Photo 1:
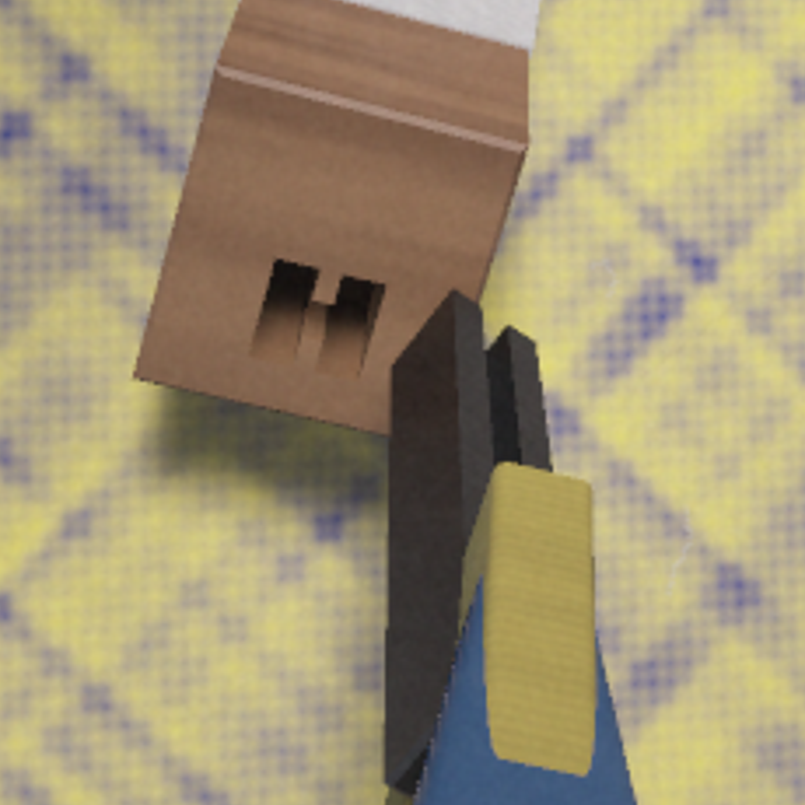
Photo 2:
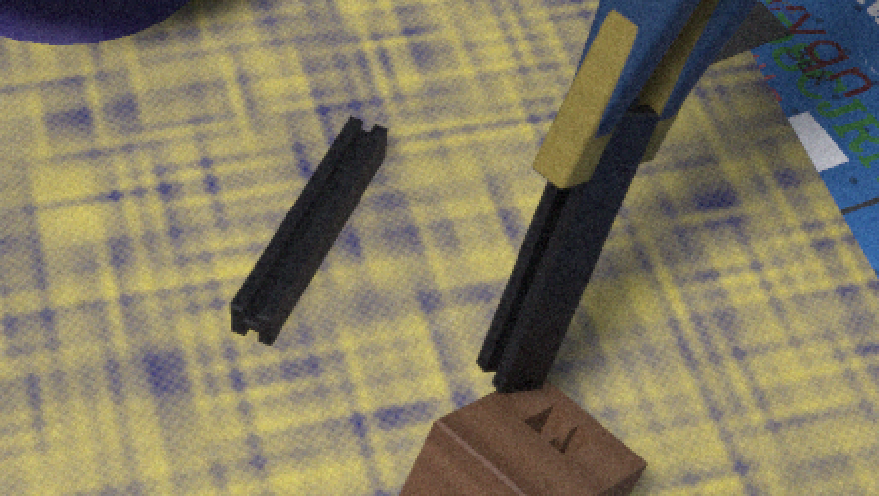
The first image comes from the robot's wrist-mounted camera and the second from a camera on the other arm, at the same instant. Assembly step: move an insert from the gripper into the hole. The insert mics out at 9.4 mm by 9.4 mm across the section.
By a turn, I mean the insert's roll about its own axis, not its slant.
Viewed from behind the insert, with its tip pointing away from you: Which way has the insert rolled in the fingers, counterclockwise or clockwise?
Clockwise

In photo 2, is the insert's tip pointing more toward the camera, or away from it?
Away

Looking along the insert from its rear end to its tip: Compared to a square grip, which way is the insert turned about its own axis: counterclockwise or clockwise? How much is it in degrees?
Clockwise, 21°
